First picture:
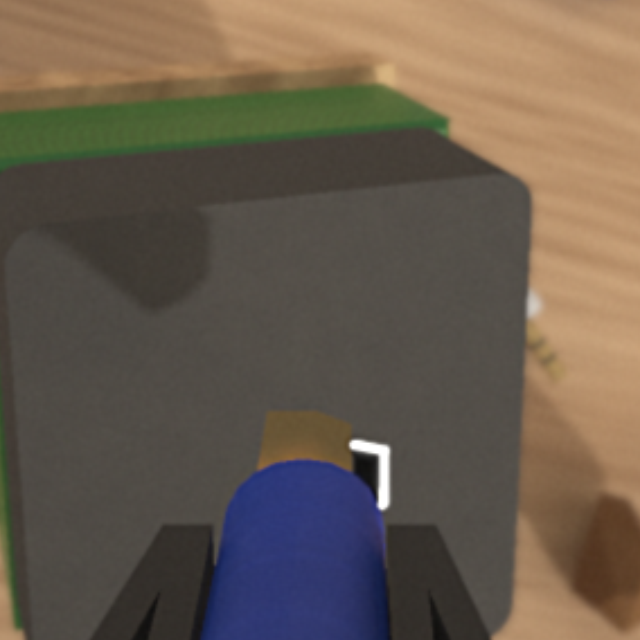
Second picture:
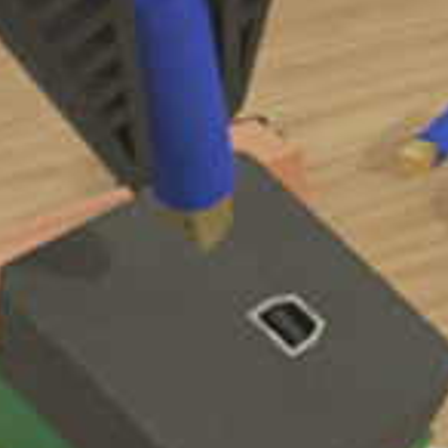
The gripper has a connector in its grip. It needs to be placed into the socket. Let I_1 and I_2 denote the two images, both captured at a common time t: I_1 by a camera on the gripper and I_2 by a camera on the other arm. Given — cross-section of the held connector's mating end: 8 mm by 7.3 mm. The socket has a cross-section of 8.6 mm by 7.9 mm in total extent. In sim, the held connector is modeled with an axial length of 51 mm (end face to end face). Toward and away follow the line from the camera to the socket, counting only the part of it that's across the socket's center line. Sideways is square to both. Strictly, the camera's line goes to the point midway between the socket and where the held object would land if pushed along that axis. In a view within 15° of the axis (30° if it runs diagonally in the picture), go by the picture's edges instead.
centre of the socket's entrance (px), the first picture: [346, 484]
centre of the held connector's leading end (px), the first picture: [309, 452]
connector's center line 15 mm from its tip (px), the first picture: [302, 548]
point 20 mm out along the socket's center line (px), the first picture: [426, 597]
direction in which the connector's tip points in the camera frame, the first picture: [0.00, -0.22, 0.97]
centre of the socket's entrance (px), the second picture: [289, 322]
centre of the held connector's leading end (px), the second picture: [202, 220]
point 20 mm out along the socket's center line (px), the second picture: [320, 237]
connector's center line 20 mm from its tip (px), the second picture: [182, 140]
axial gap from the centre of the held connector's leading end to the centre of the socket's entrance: 15 mm
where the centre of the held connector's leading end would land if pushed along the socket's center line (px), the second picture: [186, 288]
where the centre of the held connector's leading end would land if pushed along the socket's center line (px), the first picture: [258, 377]
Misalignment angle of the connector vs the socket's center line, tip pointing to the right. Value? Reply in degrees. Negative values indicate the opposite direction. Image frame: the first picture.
17
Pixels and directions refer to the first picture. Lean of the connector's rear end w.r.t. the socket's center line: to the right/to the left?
left
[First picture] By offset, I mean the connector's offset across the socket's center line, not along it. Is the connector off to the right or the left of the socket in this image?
The left
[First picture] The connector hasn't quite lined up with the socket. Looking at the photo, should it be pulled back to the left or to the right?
It should be pulled back to the right.
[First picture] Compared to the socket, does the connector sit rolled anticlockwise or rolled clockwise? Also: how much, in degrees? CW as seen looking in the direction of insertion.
0 degrees
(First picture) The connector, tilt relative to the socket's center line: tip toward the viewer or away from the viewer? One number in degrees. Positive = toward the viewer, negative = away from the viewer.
-13
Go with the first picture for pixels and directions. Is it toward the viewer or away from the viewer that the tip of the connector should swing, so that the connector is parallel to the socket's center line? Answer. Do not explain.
toward
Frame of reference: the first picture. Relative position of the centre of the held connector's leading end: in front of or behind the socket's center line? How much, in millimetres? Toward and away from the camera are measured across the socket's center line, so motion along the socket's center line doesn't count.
17 mm in front
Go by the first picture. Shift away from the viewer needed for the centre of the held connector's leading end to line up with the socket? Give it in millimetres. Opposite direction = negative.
17
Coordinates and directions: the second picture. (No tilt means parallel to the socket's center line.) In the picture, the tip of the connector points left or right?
right
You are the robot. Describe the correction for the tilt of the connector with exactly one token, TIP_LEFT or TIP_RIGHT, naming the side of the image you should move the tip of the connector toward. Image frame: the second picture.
TIP_LEFT
